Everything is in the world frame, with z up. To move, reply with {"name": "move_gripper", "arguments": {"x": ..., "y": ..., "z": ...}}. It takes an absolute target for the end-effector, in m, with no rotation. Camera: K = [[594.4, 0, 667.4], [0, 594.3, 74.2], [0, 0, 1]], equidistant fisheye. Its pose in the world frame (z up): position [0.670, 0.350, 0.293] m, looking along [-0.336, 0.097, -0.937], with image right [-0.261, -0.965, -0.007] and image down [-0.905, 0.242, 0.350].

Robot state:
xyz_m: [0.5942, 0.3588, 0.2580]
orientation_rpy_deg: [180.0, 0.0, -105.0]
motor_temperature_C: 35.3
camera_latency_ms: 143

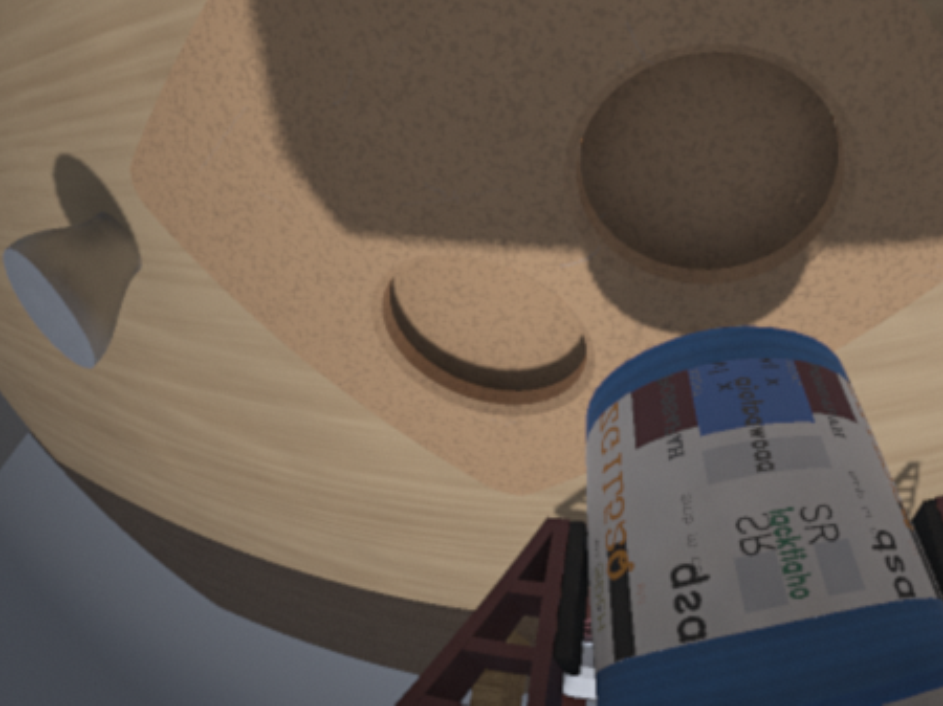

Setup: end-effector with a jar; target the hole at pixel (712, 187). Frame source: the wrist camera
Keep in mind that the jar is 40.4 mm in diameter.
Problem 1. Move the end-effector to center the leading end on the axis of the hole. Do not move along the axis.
{"name": "move_gripper", "arguments": {"x": 0.6168, "y": 0.3528, "z": 0.2580}}
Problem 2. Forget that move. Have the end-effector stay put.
{"name": "move_gripper", "arguments": {"x": 0.5942, "y": 0.3588, "z": 0.2580}}
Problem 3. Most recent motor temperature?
35.3 C
